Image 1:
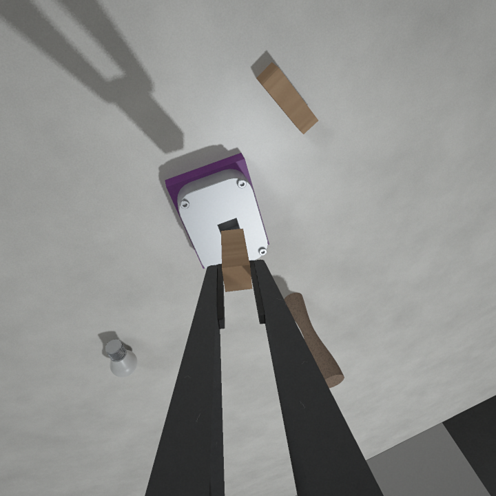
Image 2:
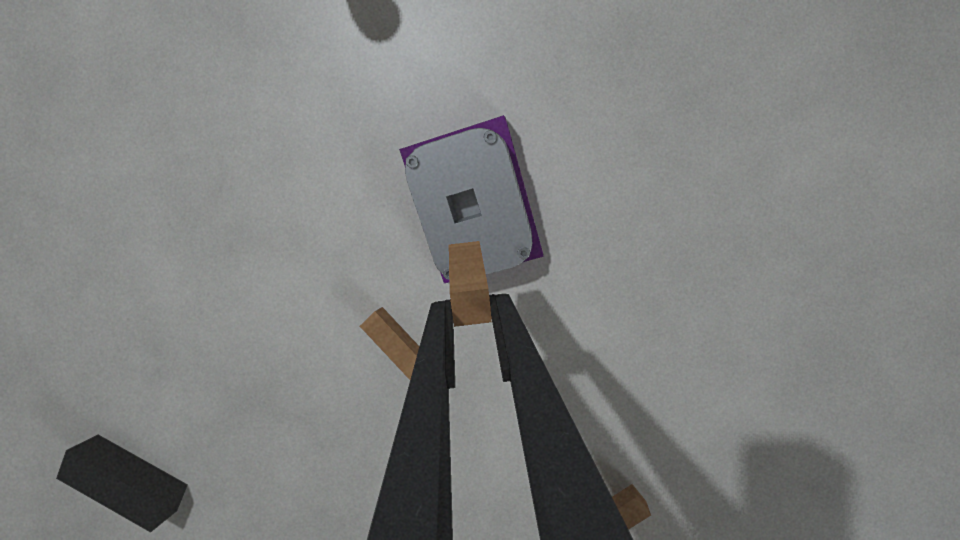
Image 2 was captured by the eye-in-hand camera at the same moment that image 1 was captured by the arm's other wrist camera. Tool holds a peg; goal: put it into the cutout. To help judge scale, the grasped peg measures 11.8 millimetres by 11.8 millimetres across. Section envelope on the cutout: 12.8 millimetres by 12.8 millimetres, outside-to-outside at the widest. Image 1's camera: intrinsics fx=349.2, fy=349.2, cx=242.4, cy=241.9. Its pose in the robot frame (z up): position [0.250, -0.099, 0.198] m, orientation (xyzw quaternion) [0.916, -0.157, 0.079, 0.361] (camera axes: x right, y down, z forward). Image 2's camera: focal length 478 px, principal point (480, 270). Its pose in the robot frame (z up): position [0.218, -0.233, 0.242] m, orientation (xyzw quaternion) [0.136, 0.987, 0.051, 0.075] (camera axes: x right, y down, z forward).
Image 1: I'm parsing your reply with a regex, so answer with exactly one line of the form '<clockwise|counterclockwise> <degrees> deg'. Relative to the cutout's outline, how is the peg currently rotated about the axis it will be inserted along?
clockwise 11.5 deg

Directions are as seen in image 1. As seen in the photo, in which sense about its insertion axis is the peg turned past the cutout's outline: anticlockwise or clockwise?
clockwise

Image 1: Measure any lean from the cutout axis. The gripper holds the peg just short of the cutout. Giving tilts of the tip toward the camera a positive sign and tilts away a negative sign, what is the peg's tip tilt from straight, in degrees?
-11.3°

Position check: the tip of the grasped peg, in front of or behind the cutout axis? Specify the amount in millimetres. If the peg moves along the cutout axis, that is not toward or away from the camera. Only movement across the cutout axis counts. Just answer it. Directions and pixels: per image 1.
In front, 16 mm

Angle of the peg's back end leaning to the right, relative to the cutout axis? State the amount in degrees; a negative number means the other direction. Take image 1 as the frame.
-5.9

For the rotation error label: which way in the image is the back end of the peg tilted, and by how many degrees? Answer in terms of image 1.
Left, 5.9°

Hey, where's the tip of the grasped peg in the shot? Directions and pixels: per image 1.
(233, 239)

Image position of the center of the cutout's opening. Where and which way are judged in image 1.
(229, 229)

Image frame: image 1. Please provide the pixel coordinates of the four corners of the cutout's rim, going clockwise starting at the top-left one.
(217, 224), (236, 217), (241, 233), (223, 240)

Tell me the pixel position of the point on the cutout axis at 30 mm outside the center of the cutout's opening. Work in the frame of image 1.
(239, 255)

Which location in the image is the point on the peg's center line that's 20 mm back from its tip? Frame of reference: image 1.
(235, 256)

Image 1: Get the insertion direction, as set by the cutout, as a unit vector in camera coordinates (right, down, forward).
[-0.22, -0.53, 0.82]

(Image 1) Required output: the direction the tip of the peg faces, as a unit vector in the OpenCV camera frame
[-0.07, -0.40, 0.91]

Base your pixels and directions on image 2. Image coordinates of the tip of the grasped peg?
(465, 256)

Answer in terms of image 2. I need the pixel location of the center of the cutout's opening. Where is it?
(463, 206)

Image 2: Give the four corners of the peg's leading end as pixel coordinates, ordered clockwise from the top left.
(448, 244), (479, 240), (482, 269), (452, 272)

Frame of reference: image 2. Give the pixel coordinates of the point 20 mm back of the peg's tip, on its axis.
(468, 278)

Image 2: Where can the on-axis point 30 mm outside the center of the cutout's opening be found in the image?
(454, 216)

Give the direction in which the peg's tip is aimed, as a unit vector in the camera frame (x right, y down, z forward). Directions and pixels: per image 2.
[-0.07, -0.40, 0.91]

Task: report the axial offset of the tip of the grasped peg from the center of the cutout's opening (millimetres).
36 mm

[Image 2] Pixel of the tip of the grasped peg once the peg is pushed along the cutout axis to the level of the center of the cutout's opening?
(475, 238)

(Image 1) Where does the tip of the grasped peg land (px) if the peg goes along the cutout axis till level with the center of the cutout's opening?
(221, 209)

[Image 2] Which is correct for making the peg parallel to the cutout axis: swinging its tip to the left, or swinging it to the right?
Right

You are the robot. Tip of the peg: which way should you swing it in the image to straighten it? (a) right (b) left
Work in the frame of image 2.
a
